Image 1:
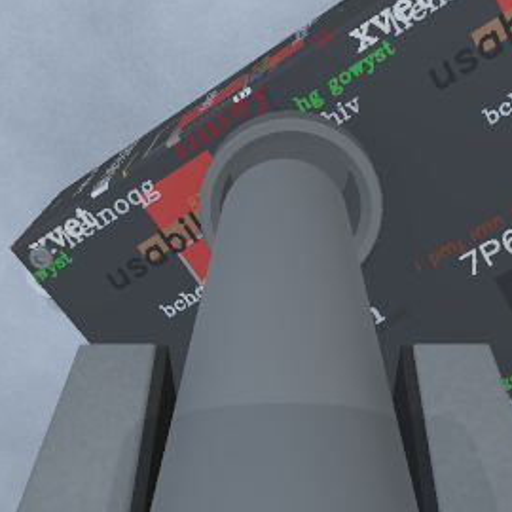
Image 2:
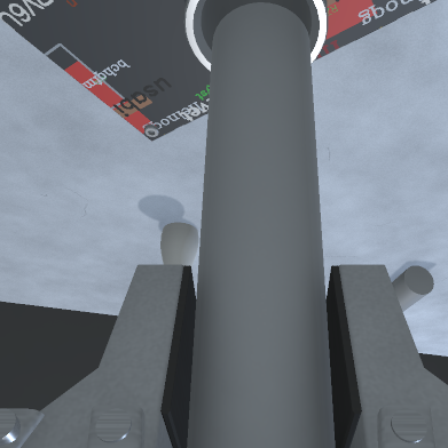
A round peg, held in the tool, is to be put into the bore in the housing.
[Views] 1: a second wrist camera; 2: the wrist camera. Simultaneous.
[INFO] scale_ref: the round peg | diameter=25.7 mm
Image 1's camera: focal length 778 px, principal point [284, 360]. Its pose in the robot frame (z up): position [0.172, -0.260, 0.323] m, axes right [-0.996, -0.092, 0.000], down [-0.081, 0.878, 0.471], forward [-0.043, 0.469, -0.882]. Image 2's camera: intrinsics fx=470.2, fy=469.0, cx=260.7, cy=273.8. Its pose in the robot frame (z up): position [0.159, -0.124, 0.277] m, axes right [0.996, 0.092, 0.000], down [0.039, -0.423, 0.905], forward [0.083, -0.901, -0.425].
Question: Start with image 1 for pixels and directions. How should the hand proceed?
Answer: It's lined up and straight, so slide it straight in.

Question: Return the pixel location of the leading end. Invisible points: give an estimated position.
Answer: [284, 222]

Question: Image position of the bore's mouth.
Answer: [290, 213]

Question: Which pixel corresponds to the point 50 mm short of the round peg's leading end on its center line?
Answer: [284, 328]

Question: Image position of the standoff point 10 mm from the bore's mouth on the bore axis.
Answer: [291, 228]

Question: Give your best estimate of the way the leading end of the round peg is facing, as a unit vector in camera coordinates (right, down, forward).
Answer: [0.00, -0.47, 0.88]

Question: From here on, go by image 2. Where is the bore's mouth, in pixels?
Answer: [256, 31]

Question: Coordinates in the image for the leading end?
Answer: [261, 48]

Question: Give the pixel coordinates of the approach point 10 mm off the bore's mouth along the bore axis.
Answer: [256, 57]

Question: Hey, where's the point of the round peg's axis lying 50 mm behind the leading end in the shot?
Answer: [261, 207]

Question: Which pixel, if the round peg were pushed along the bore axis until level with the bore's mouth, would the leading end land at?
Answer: [261, 32]

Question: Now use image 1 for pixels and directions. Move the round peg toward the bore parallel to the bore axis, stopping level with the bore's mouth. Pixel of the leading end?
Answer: [284, 212]
